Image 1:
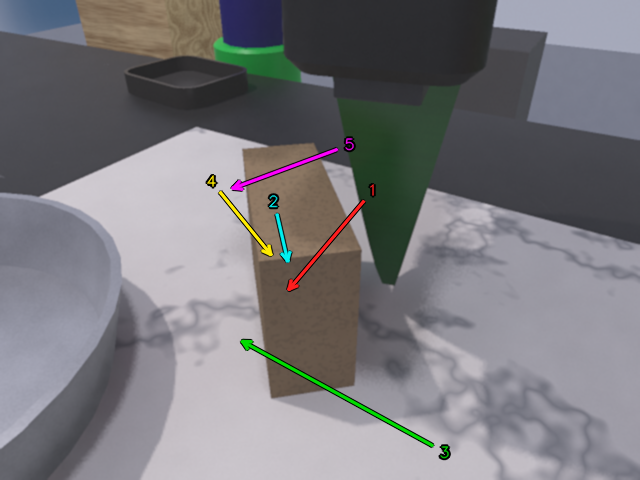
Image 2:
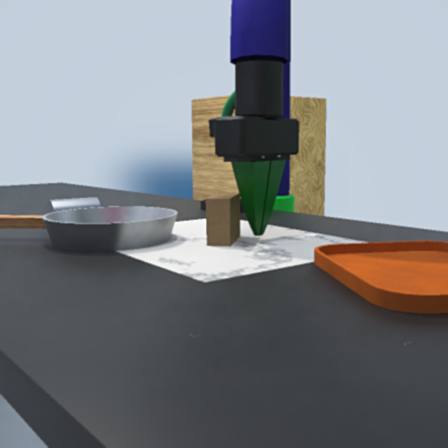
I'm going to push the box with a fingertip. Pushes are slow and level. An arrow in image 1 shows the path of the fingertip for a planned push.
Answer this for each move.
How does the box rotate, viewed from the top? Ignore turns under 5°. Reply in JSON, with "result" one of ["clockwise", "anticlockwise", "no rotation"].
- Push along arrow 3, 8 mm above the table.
{"result": "clockwise"}
